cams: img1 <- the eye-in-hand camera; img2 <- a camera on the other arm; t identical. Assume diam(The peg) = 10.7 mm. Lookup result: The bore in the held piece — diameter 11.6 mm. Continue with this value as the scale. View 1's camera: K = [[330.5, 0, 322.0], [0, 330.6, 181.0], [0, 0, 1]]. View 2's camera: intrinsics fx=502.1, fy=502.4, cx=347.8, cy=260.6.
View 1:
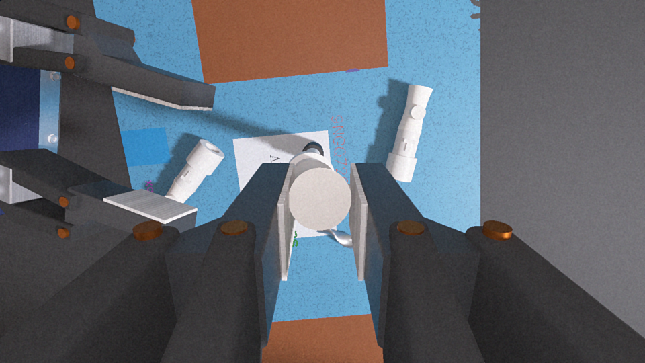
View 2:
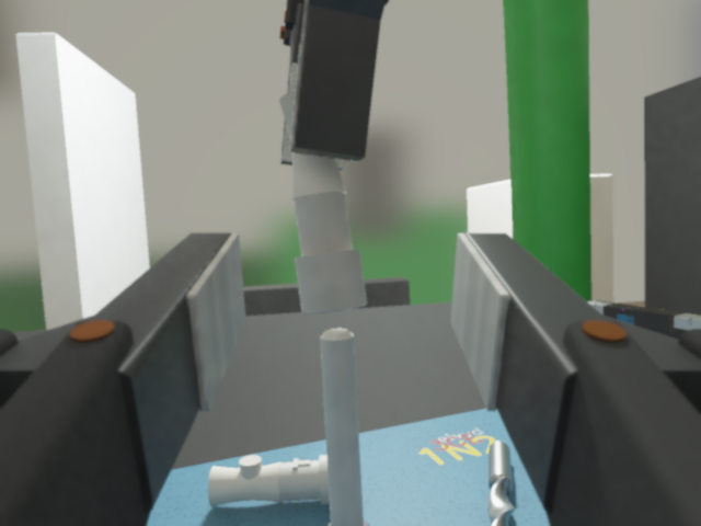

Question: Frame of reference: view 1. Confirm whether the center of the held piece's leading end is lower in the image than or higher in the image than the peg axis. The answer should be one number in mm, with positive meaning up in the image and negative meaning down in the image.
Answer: 0
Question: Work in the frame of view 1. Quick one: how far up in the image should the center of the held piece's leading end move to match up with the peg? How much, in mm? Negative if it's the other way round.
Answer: 0
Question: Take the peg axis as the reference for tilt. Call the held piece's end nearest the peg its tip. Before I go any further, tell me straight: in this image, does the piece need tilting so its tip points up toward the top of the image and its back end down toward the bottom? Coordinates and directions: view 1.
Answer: Yes
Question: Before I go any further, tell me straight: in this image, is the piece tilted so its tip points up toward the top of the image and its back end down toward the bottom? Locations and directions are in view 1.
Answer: No
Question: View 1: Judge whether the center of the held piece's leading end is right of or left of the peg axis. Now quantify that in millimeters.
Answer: 0 mm
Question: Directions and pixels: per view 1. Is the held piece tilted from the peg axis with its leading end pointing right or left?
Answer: left
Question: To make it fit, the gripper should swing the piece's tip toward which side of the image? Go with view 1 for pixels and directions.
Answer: Right
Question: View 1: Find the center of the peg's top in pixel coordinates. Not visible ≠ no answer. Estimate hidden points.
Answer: [308, 171]
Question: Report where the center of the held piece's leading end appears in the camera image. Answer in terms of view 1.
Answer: [308, 173]
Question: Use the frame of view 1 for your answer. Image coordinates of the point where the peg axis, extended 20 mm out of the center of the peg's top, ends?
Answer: [306, 178]
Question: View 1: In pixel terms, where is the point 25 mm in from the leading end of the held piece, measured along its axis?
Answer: [311, 179]
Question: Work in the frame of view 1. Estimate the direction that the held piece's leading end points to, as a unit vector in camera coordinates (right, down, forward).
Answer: [-0.09, -0.13, 0.99]
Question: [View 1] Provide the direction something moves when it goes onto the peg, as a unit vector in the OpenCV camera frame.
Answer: [0.00, -0.19, 0.98]
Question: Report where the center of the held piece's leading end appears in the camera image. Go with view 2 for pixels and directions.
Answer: [334, 308]
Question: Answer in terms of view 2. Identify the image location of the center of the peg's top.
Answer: [336, 330]
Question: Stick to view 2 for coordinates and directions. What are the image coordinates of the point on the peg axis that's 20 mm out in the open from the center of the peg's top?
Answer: [333, 267]
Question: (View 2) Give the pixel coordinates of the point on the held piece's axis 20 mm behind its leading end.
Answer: [326, 245]
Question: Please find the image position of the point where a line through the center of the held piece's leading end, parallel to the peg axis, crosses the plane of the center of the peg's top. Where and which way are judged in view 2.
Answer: [335, 330]
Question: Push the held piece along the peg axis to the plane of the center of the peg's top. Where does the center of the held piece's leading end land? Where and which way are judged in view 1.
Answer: [308, 170]
